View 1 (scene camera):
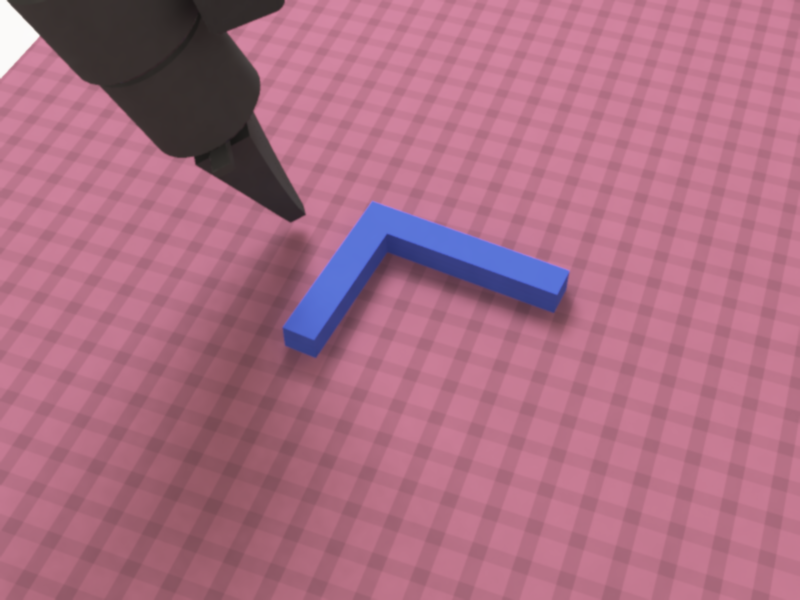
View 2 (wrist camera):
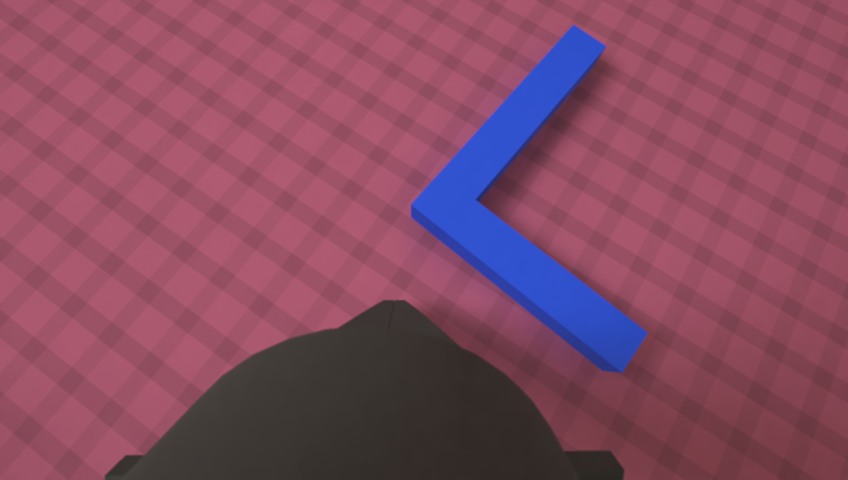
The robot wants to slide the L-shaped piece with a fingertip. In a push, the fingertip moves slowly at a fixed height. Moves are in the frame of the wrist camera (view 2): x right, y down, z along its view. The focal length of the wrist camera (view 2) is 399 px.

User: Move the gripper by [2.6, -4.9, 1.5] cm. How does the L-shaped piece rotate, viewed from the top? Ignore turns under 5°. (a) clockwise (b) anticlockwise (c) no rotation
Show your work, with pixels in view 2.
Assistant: The push goes from [394, 311] to [455, 196].
In view 2, it goes mostly up.
The center of mass is at [521, 189].
The push's line passes left of the center of mass.
Pushing up, left of the center of mass, turns it clockwise.
Answer: a
